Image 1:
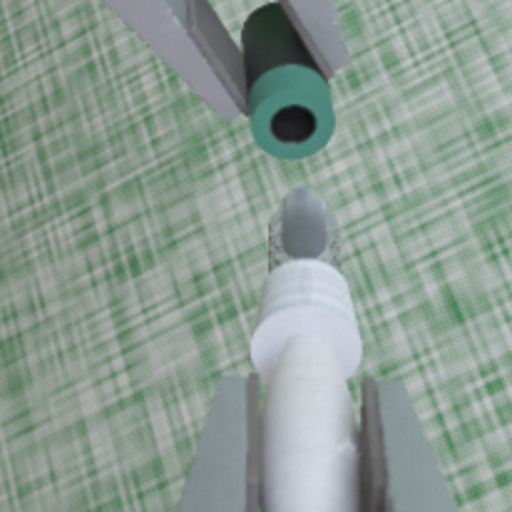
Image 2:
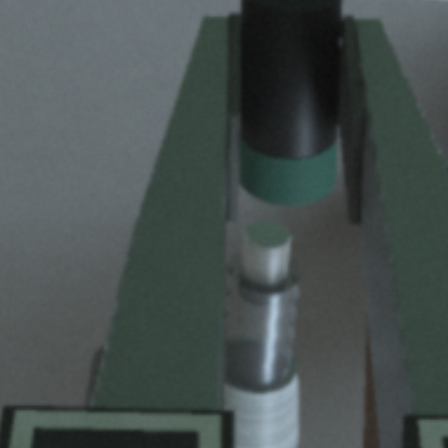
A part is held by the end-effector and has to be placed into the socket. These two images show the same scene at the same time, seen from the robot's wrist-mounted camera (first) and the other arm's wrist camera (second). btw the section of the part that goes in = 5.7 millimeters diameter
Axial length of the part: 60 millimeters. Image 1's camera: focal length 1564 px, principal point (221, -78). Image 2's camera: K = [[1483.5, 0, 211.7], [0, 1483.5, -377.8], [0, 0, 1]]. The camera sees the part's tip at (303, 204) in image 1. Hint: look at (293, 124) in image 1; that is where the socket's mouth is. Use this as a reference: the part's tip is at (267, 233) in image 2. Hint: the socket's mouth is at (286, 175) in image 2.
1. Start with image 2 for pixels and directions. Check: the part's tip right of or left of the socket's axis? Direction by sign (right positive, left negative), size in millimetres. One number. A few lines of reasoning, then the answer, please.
Tip at (267, 233), socket at (286, 175)
Gap along the axis ≈ 11.1 mm
Pushed straight in, it lands at (269, 152)
Its miss has a component of 17.9 px left
Scale that way ≈ 8.54 px/mm
Offset = 17.9 / 8.54 = 2.1 mm
=> -2.1

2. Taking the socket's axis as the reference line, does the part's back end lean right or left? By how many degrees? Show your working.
Tip at (267, 233)
20 mm back along its center line: (252, 378)
If it were straight, that would be at (264, 375)
The difference has a component of 11.5 px left
At about 8.11 px/mm, that's 11.5 / 8.11 = 1.4 mm
Its back end leans asin(1.4 / 20) = 4° that way, so its tip points right
=> 4° left

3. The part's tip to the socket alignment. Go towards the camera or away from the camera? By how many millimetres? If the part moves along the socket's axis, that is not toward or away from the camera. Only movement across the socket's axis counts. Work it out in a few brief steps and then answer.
Image 2: tip at (267, 233), socket at (286, 175)
Image 1: tip at (303, 204), socket at (293, 124)
Let g be the gap along the axis, d the offset away from image 2's camera, and s the offset to the right in image 2
s ≈ -2.1 mm
In image 2 it looks 6.7 mm out along the axis: 0.83 g - 0.56 d = 6.7
In image 1 it looks 10.4 mm out along the axis: 0.56 g + 0.77 d - 0.3 s = 10.4
Solving: g = 11.2 mm, d = 4.6 mm
=> 4.6 mm towards

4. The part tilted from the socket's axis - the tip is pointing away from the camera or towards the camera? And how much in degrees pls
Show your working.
Tip at (267, 233)
20 mm back along its center line: (252, 378)
If it were straight, that would be at (264, 375)
The difference has a component of 4.3 px towards the camera
At about 5.89 px/mm, that's 4.3 / 5.89 = 0.7 mm
Its back end leans asin(0.7 / 20) = 2° that way, so its tip points away from the camera
=> 2° away
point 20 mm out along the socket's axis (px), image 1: (307, 215)
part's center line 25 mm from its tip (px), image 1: (306, 336)
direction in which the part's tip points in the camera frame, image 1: [0.03, -0.45, 0.89]
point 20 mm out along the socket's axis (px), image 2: (282, 324)
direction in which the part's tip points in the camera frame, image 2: [0.08, -0.98, -0.20]
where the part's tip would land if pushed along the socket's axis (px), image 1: (295, 155)
